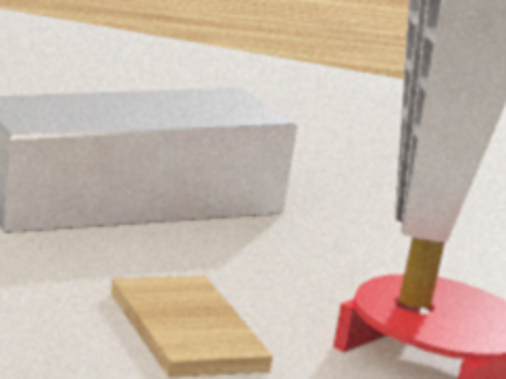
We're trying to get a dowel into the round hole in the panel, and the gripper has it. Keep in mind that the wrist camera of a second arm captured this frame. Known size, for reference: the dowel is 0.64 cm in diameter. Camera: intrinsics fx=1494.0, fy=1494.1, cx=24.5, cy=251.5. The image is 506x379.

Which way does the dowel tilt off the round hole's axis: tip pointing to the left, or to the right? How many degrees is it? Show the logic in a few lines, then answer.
Tip at (414, 302)
10 mm back along its center line: (425, 253)
If it were straight, that would be at (424, 255)
The difference has a component of 0.8 px to the right
At about 5.37 px/mm, that's 0.8 / 5.37 = 0.1 mm
Its tail end leans asin(0.1 / 10) = 1° that way, so its tip points to the left
Answer: Left, 1°
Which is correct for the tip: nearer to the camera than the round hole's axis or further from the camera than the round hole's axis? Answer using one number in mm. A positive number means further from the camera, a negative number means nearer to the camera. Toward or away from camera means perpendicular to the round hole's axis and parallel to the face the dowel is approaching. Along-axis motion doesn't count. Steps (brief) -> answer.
Tip at (414, 302), round hole at (414, 304)
Gap along the axis ≈ 0.6 mm
Pushed straight in, it lands at (414, 304)
Its miss has a component of 0.2 px nearer to the camera
Scale that way ≈ 2.06 px/mm
Offset = 0.2 / 2.06 = 0.1 mm
Answer: -0.1
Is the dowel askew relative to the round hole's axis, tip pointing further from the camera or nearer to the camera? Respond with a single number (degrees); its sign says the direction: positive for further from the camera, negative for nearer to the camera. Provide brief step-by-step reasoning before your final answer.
Tip at (414, 302)
10 mm back along its center line: (425, 253)
If it were straight, that would be at (424, 255)
The difference has a component of 2.5 px further from the camera
At about 1.93 px/mm, that's 2.5 / 1.93 = 1.3 mm
Its tail end leans asin(1.3 / 10) = 7° that way, so its tip points nearer to the camera
Answer: -7
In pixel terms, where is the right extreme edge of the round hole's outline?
(432, 308)
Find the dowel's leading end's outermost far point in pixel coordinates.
(415, 297)
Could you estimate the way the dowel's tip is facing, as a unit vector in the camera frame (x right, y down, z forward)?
[-0.13, 0.95, 0.29]
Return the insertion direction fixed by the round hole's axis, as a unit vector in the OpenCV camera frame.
[-0.08, 0.91, 0.40]
